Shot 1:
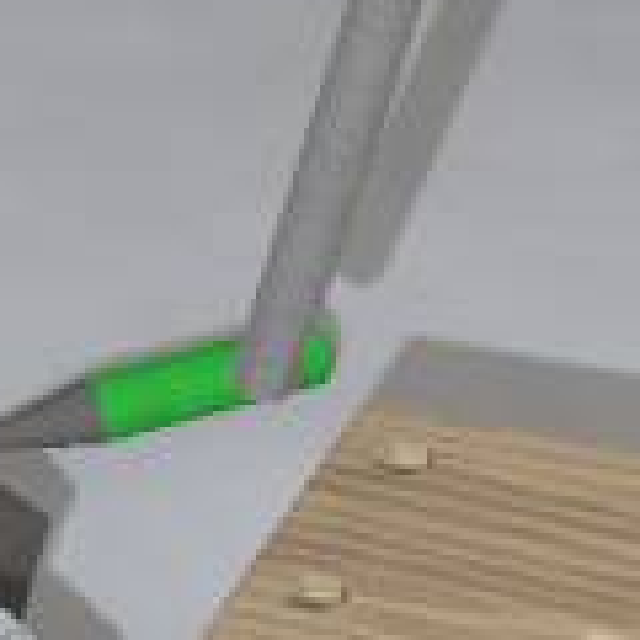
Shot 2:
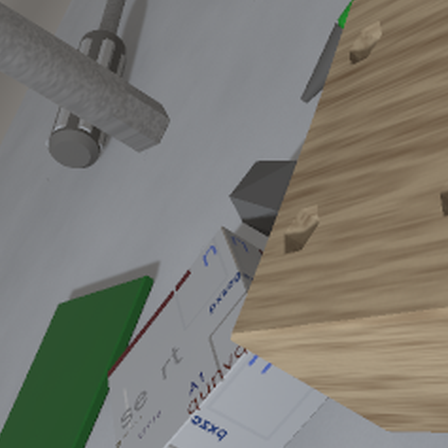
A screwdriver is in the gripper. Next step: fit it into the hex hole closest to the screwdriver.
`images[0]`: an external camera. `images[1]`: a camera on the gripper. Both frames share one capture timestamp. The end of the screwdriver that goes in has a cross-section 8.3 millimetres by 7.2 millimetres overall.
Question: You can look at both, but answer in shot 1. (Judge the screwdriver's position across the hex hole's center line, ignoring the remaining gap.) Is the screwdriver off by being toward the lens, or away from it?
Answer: Away from the lens, 7.7 mm.
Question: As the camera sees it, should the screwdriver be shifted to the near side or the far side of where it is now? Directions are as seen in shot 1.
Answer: the near side
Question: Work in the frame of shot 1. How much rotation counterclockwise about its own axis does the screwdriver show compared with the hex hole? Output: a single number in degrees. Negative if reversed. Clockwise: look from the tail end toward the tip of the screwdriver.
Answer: 15
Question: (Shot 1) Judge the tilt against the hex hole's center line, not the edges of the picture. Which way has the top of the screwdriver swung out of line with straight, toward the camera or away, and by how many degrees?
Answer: Toward the camera, 13°
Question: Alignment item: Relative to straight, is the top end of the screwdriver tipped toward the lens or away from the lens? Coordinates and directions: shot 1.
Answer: The top end is tipped 13° toward the lens.
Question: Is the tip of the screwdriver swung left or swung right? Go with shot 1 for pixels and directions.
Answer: It's swung left.
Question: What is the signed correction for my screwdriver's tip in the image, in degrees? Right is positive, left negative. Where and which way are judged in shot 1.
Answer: 13°
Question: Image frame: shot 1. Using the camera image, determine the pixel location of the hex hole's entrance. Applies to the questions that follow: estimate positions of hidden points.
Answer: [313, 592]
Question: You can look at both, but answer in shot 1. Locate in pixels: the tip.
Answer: [262, 384]
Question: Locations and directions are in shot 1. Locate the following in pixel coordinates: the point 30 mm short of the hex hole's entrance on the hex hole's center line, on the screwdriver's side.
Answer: [317, 382]
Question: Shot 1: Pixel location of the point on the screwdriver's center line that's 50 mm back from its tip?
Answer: [362, 72]
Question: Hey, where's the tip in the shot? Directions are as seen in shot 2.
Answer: [152, 130]
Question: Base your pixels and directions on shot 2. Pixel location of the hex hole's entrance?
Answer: [301, 229]
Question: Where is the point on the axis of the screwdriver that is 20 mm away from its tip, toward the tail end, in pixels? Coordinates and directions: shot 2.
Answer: [54, 69]
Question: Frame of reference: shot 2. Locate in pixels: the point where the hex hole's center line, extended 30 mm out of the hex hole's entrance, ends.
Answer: [140, 128]
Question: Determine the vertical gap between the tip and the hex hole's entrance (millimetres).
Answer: 25.3 mm
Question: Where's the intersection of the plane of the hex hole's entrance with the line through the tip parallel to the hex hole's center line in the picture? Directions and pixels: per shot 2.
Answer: [280, 210]
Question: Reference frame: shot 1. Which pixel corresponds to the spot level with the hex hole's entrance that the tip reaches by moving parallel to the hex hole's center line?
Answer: [259, 559]
